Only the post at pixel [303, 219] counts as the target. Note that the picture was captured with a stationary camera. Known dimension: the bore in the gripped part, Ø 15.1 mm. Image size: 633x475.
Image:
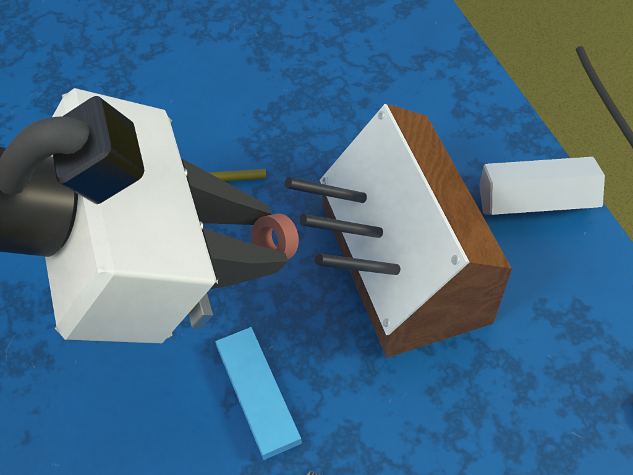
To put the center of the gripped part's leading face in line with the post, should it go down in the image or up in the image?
up
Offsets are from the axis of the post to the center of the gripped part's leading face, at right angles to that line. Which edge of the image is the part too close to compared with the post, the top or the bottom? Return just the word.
bottom
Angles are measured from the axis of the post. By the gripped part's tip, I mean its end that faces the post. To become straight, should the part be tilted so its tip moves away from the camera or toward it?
It should be tilted so its tip moves toward the camera.
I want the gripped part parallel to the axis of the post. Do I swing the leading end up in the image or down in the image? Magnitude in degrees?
down, 15.0°
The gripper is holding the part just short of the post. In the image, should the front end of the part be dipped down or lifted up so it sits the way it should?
down
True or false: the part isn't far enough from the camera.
True
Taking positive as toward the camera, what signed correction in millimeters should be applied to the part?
-11 mm
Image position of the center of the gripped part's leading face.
(281, 236)
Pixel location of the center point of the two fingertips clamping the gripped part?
(274, 239)
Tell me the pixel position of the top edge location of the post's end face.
(303, 214)
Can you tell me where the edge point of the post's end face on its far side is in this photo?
(299, 219)
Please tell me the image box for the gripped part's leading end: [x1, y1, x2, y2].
[264, 213, 298, 259]
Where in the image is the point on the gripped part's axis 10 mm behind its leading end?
(269, 239)
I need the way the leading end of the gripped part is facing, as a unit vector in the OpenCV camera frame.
[0.65, -0.16, 0.74]
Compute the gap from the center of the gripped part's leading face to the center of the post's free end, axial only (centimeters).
2.2 cm
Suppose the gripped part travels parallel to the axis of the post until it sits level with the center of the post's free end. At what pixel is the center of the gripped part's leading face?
(311, 241)
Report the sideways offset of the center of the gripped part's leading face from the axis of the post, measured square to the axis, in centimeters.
1.6 cm
